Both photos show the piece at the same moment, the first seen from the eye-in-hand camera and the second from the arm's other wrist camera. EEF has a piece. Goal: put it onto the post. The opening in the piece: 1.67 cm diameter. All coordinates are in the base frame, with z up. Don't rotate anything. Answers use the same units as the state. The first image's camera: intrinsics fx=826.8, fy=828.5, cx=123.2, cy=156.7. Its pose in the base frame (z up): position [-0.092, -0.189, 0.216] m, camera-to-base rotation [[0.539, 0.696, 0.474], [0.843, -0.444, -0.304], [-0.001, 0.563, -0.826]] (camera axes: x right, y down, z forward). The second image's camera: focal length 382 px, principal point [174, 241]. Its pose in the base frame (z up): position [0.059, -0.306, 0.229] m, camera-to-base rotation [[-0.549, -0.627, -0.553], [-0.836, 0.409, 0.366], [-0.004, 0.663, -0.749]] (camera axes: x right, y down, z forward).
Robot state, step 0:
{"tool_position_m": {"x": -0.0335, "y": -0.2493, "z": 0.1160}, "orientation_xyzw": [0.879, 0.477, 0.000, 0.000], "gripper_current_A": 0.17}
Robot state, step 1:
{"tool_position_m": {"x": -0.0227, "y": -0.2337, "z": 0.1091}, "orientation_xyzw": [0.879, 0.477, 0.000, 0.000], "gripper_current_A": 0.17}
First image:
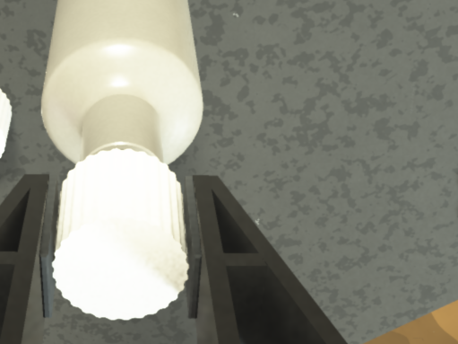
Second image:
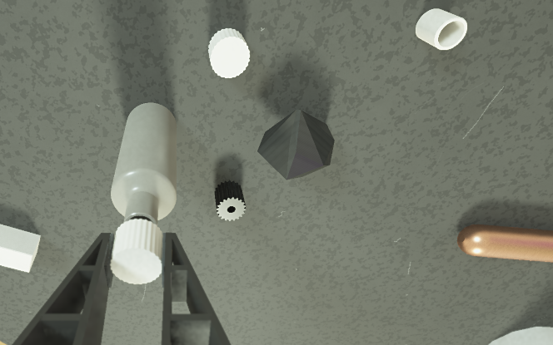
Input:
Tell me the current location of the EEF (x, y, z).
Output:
{"x": -0.0227, "y": -0.2337, "z": 0.1091}

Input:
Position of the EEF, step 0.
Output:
{"x": -0.0335, "y": -0.2493, "z": 0.1160}

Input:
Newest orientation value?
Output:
[0.879, 0.477, 0.000, 0.000]

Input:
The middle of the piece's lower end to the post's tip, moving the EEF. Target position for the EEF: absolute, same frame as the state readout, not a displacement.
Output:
{"x": -0.0222, "y": -0.2340, "z": 0.1023}
